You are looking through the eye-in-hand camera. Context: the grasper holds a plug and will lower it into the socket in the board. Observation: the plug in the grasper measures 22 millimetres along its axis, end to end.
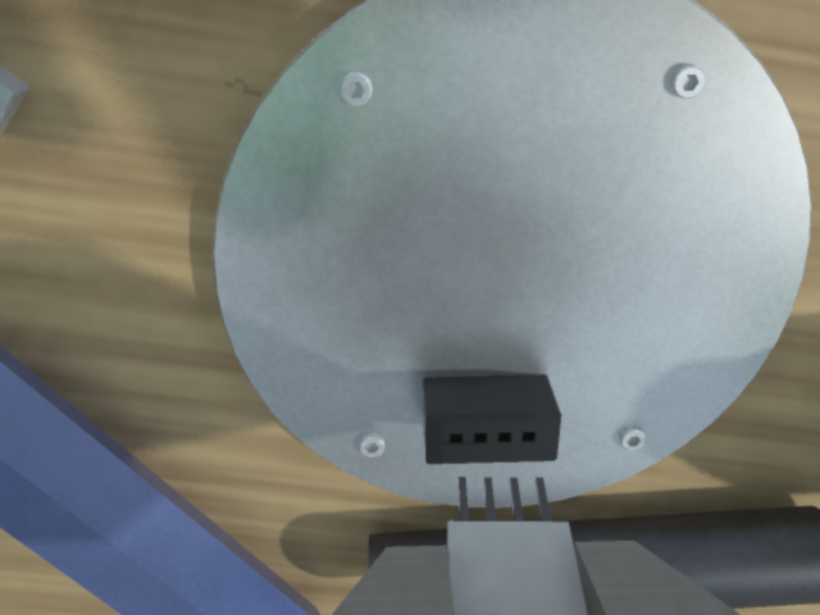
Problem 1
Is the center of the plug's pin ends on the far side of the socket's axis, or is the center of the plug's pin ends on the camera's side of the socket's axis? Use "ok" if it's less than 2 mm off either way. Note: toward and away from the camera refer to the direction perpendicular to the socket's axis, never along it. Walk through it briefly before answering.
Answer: Tip at x=500, y=479, socket at x=492, y=438
Gap along the axis ≈ 7.2 mm
Pushed straight in, it lands at x=493, y=446
Its miss has a component of 8.4 px away from the camera
Scale that way ≈ 5.53 px/mm
Offset = 8.4 / 5.53 = 1.5 mm
Final answer: ok

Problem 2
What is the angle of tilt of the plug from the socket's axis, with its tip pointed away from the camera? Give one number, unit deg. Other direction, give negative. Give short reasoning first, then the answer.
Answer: If it were straight, the plug would be seen about 41° from end-on
It's seen about 47° from end-on
Its tail end leans 47 - 41 = 6° away from the camera, so its tip points towards the camera
Final answer: -6

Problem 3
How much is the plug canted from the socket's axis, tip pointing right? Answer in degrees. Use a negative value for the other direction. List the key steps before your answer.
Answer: Tip at x=500, y=479
10 mm back along its center line: x=507, y=539
If it were straight, that would be at x=511, y=532
The difference has a component of 5.1 px left
At about 8.02 px/mm, that's 5.1 / 8.02 = 0.6 mm
Its tail end leans asin(0.6 / 10) = 3° that way, so its tip points right
Final answer: 3

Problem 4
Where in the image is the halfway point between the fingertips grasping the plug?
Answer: x=507, y=564

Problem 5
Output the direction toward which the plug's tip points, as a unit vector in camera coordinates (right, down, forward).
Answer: [0.02, -0.56, 0.83]

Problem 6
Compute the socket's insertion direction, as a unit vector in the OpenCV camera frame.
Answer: [-0.02, -0.46, 0.89]

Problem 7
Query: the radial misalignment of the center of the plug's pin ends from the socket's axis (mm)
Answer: 1.5 mm
